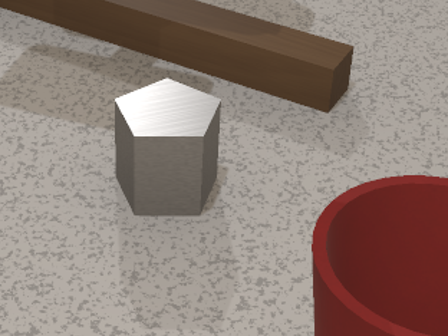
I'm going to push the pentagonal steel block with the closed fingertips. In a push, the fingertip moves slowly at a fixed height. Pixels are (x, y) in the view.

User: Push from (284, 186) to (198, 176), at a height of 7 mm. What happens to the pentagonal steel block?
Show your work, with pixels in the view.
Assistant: In the view, it goes mostly left.
The center of mass is at (167, 149). Projected to the push's height, it's at (166, 172).
The push's line passes through the center of mass.
Pushing left, through the center of mass, slides it with almost no turn.
Answer: It slides along with almost no turn.
